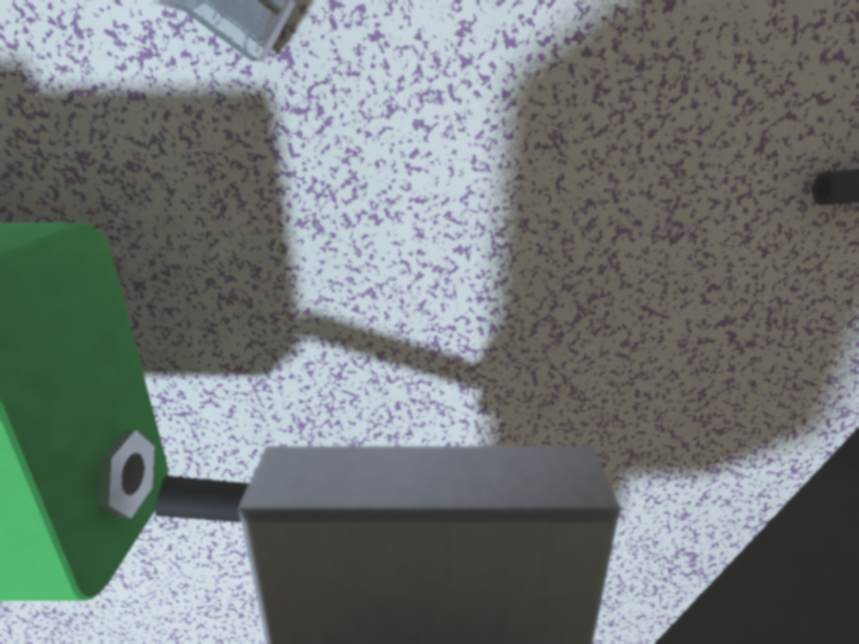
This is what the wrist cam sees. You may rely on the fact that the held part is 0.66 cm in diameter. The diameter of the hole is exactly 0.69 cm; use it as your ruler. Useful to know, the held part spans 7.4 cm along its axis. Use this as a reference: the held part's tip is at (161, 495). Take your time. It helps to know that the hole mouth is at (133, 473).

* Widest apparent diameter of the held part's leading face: 43 px
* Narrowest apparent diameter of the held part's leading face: 7 px
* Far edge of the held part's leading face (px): (164, 494)
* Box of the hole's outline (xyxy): [121, 452, 144, 495]
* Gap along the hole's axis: 4.6 mm
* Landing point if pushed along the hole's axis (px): (133, 495)
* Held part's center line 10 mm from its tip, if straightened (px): (221, 495)
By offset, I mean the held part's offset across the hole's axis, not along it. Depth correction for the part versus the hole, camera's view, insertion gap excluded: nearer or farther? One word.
nearer
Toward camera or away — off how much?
1.1 mm away from the camera.
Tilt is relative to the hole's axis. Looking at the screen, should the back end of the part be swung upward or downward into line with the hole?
upward
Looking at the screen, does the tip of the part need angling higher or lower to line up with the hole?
Lower
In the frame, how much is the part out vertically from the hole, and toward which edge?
3.4 mm, toward the bottom edge
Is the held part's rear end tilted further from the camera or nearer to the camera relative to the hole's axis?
Further
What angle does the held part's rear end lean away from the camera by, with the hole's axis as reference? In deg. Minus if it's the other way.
17.3
